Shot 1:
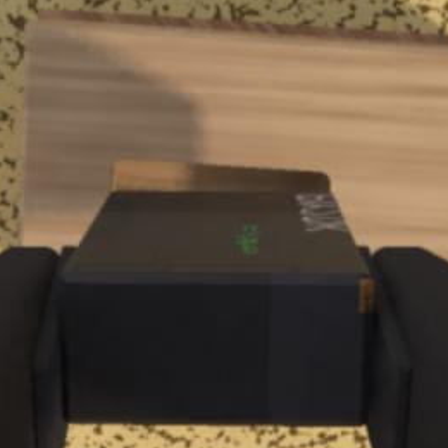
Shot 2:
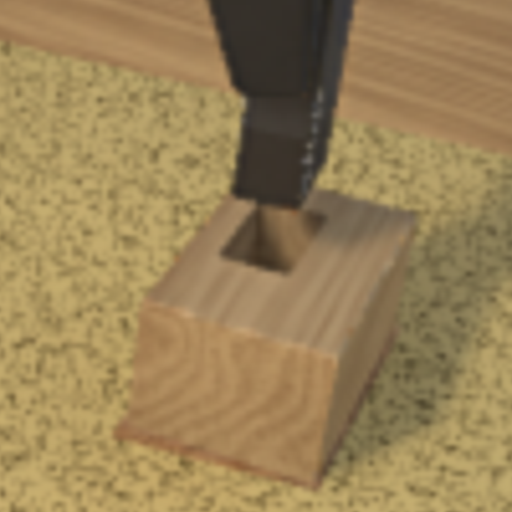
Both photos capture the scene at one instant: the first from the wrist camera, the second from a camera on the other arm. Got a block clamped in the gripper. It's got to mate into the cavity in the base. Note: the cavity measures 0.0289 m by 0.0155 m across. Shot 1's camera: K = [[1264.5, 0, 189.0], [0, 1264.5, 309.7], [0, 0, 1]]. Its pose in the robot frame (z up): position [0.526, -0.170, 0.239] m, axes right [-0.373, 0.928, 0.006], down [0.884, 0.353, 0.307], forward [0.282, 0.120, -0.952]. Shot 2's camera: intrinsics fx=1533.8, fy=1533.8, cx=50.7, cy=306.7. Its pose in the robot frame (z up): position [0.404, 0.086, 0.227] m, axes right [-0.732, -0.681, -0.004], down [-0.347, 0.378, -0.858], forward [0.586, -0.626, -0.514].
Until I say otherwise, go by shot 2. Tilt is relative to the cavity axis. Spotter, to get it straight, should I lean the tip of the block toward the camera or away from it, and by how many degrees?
Away from the camera, 3°

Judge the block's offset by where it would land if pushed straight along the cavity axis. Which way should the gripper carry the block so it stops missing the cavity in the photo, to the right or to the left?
It should carry it to the right.

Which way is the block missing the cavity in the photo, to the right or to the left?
It's missing it to the left.

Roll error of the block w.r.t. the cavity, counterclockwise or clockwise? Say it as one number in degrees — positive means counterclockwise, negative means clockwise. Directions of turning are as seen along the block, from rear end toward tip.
4

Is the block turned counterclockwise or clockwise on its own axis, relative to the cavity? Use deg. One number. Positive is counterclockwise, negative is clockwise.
4

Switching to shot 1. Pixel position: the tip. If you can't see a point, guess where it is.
(221, 247)

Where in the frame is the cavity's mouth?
(218, 223)

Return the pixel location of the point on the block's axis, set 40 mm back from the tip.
(215, 333)

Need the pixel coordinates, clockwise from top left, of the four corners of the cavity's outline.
(111, 158), (332, 172), (321, 287), (106, 274)

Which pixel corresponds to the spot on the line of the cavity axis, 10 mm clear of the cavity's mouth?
(220, 237)

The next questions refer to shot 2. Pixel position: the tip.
(279, 180)

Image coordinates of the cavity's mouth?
(274, 235)

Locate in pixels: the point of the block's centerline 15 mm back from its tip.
(290, 112)

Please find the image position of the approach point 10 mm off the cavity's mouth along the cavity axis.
(281, 193)

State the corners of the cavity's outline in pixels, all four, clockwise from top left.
(260, 197), (329, 215), (289, 276), (215, 256)

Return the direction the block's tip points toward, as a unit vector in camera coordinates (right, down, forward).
[-0.07, 0.87, 0.50]

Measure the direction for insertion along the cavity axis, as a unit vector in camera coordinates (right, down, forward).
[-0.06, 0.84, 0.54]

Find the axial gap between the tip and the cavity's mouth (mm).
13 mm

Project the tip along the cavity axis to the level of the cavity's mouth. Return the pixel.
(271, 234)

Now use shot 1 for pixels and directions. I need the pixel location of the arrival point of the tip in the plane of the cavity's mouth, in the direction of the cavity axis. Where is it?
(217, 229)
